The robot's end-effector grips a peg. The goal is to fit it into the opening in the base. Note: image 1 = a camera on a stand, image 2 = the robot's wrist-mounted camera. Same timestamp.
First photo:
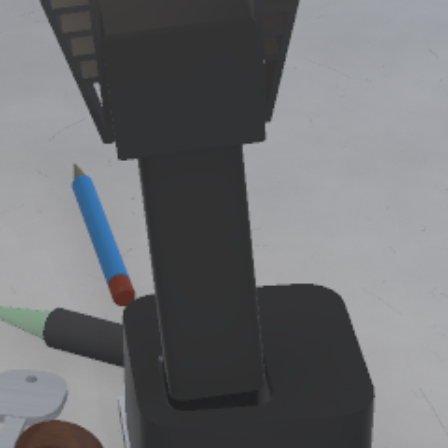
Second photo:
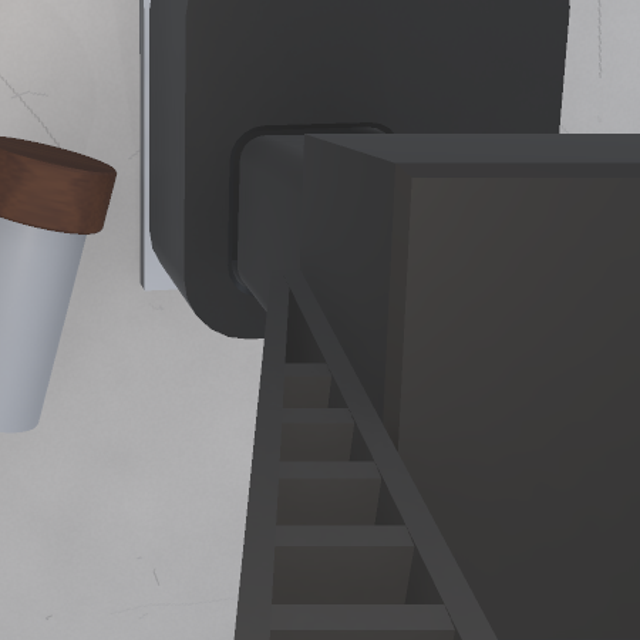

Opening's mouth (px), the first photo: (215, 376)
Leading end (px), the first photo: (213, 370)
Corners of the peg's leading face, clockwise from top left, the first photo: (162, 353), (255, 340), (267, 388), (170, 402)
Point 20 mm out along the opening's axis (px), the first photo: (215, 320)
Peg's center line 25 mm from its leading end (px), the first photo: (205, 297)
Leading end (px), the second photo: (316, 213)
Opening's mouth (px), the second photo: (314, 210)
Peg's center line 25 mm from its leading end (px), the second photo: (350, 235)
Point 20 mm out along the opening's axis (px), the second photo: (351, 235)
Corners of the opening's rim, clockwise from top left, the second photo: (235, 131), (398, 127), (389, 286), (232, 293)
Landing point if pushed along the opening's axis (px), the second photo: (312, 210)
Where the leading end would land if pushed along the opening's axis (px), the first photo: (213, 376)
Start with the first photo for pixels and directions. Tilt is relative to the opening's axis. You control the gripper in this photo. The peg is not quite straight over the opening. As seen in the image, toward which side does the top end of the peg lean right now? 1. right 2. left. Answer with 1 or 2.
2
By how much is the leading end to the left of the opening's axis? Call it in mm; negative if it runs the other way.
0
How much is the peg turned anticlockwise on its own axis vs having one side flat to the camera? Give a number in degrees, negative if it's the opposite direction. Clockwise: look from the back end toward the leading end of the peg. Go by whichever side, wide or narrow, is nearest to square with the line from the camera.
3
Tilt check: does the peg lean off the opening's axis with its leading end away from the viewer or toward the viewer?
Toward
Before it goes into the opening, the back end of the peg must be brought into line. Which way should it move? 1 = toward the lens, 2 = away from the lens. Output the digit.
1
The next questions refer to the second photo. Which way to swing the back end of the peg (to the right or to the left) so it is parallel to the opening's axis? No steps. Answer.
Right
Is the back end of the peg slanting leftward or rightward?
It slants leftward.
